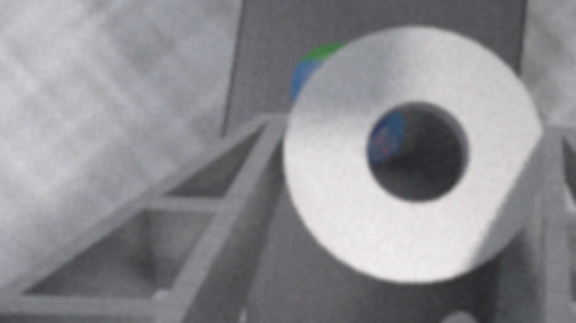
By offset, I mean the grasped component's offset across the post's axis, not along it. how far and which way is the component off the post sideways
11.1 mm right
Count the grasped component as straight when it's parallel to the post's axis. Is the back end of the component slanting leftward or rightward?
It slants rightward.
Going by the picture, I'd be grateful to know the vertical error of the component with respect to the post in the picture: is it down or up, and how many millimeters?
Down, 10.4 mm
